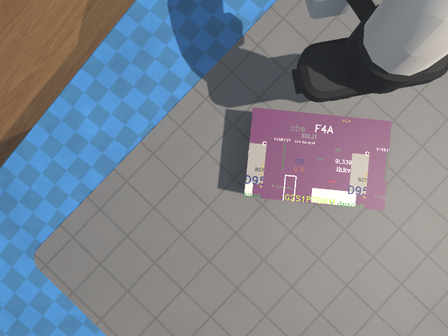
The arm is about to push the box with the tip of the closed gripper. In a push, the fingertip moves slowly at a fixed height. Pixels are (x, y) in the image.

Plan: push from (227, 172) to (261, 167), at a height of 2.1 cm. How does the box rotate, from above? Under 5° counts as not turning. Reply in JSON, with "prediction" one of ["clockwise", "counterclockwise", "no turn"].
{"prediction": "no turn"}

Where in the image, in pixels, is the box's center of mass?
(312, 159)

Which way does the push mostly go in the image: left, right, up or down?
right
